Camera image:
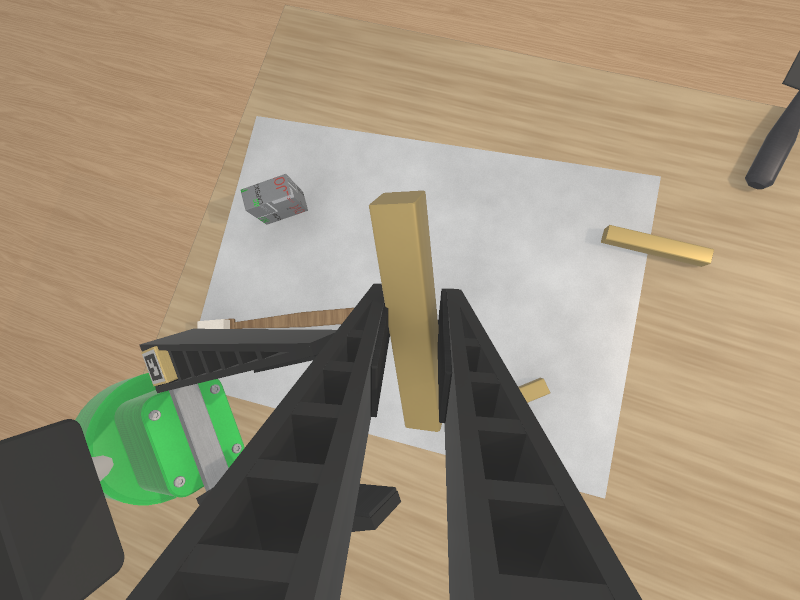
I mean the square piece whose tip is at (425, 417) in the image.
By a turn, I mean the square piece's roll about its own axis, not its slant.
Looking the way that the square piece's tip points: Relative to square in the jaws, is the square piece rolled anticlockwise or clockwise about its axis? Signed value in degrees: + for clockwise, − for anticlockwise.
13
